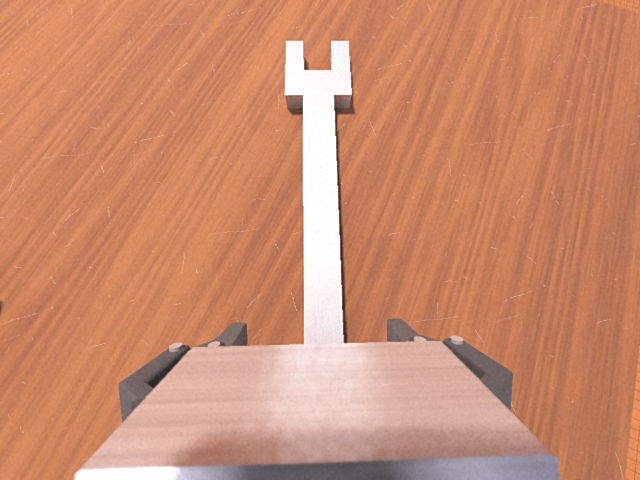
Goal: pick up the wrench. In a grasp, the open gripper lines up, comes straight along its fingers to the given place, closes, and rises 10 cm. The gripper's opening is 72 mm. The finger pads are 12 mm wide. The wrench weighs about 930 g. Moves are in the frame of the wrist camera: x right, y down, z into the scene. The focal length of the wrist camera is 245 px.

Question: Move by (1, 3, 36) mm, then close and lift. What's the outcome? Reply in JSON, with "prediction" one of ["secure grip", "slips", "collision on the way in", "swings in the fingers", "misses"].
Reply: {"prediction": "swings in the fingers"}
